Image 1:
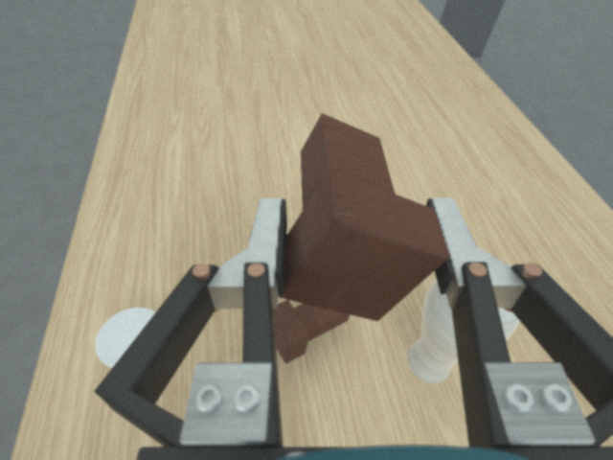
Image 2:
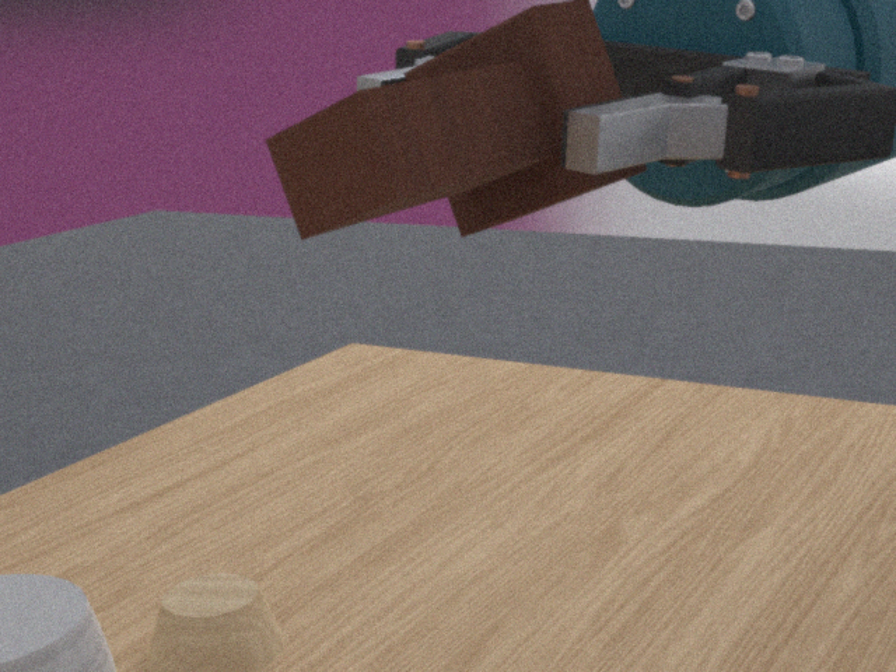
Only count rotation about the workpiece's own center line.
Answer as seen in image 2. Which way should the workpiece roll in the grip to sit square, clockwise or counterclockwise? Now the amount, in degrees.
clockwise, 27°
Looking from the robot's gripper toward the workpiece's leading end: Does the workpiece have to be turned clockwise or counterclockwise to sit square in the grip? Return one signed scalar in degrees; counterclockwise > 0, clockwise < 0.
27
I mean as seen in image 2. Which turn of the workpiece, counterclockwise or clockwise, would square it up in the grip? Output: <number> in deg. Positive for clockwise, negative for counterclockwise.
27
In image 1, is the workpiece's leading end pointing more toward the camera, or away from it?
away
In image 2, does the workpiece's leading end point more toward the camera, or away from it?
toward
